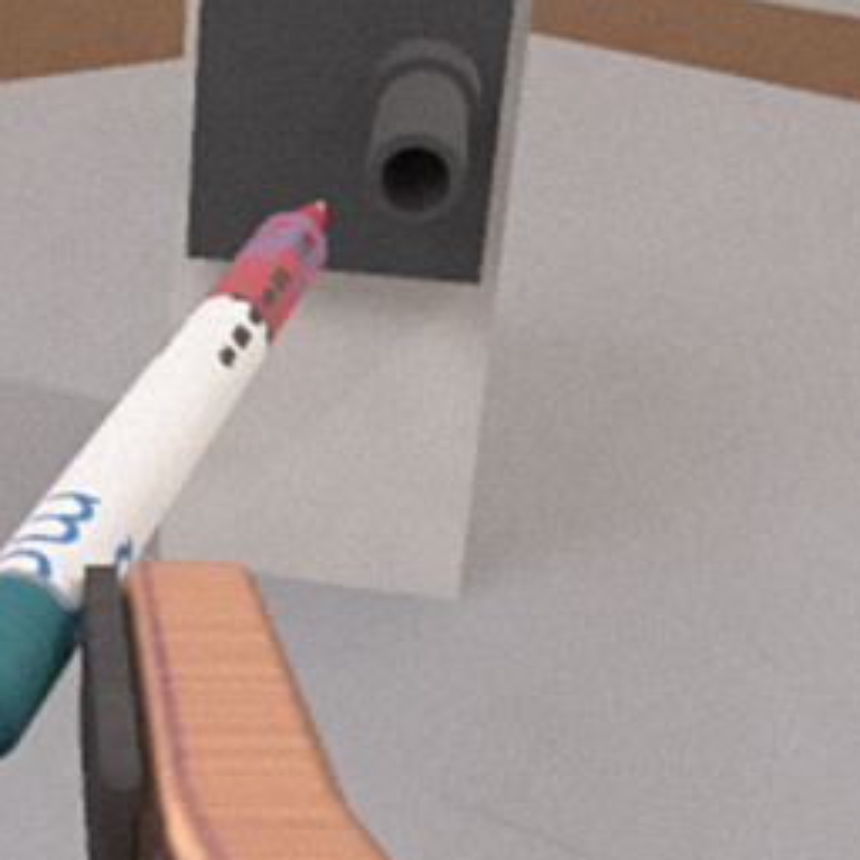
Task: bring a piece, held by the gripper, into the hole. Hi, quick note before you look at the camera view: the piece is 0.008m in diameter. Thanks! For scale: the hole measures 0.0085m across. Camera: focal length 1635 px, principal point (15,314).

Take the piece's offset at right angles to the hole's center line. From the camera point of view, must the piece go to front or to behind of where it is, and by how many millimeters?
To front, 3 mm
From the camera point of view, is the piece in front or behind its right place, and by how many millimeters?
Behind, 3 mm
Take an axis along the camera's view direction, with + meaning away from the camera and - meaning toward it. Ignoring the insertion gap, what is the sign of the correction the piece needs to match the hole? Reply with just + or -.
-
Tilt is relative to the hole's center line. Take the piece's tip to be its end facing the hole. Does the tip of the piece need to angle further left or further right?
Further left
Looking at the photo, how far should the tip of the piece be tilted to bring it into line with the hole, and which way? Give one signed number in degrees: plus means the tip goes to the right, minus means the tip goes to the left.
-6°
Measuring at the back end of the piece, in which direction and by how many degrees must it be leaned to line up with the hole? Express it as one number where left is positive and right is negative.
-6°
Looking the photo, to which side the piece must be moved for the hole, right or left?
Right
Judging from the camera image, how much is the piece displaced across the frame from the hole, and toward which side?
10 mm toward the left
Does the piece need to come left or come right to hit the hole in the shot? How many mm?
Right, 10 mm
